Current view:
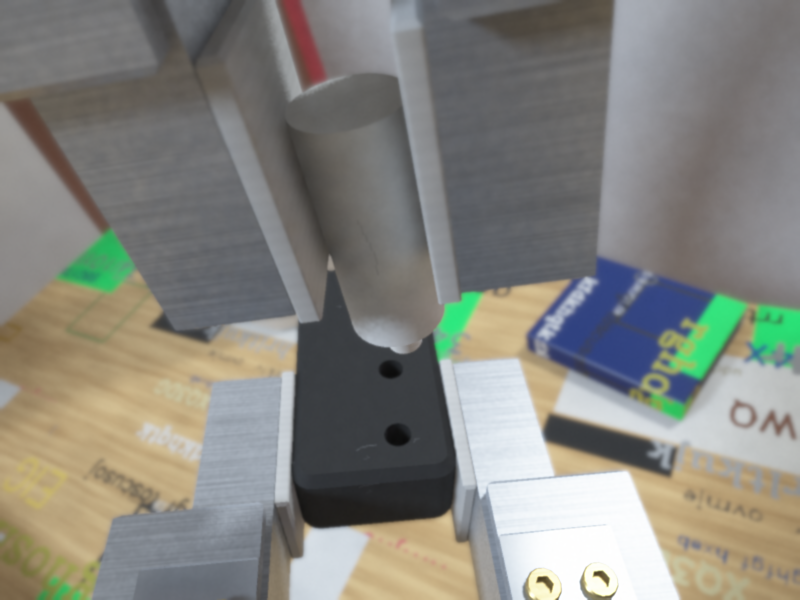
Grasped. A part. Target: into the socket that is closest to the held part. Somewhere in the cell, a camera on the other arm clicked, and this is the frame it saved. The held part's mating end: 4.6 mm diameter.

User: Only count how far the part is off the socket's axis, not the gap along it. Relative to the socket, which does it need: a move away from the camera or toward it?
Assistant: away

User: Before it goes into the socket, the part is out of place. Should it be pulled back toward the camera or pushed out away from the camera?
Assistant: Pushed out

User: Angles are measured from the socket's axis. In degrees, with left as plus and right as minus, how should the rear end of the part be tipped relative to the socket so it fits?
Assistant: -9°

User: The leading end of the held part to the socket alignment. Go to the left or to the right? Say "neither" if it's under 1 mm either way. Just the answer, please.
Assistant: left

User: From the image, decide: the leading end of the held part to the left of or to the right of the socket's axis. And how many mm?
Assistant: right, 1.4 mm

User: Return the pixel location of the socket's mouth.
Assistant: x=397, y=434

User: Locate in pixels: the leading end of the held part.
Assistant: x=405, y=341

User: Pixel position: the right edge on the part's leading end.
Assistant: x=422, y=339

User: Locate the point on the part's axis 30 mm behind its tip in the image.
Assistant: x=357, y=146

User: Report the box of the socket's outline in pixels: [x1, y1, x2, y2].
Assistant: [384, 423, 411, 446]

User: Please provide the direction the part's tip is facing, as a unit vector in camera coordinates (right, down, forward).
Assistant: [0.17, 0.71, 0.68]

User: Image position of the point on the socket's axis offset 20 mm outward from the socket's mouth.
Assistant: x=396, y=359

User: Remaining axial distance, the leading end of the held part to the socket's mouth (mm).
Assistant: 29.3 mm

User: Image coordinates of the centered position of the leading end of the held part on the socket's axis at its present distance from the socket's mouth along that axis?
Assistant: x=395, y=315

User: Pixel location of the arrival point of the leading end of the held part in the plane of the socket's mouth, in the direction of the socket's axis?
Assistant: x=406, y=459
